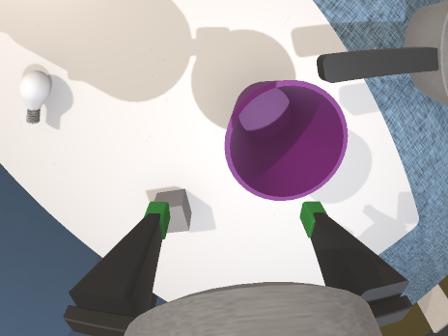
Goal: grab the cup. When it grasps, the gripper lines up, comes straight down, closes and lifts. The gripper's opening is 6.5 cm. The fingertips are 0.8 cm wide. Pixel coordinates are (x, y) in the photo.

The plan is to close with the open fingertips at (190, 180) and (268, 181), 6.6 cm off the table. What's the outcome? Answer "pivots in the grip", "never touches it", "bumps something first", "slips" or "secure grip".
bumps something first
